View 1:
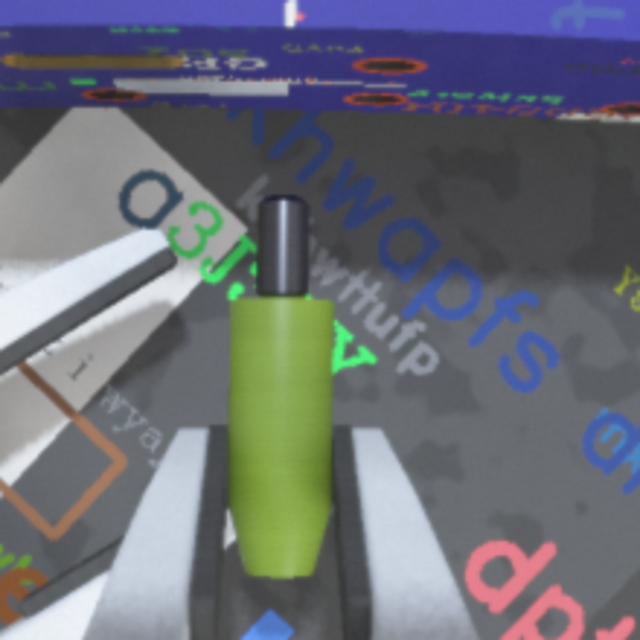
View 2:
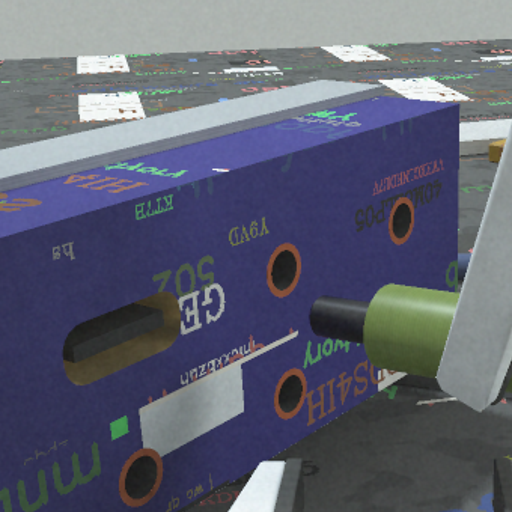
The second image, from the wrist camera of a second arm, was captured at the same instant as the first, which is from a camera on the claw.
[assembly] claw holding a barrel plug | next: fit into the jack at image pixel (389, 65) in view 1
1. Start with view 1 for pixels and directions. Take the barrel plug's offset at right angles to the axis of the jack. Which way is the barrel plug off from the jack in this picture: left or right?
left

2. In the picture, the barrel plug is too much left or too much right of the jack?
Too much left

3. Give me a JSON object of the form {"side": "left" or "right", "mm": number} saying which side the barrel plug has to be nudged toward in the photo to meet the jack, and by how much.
{"side": "right", "mm": 10.9}

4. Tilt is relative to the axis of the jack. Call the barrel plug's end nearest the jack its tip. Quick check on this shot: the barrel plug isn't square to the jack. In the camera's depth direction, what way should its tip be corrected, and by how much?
Toward the camera, 3°
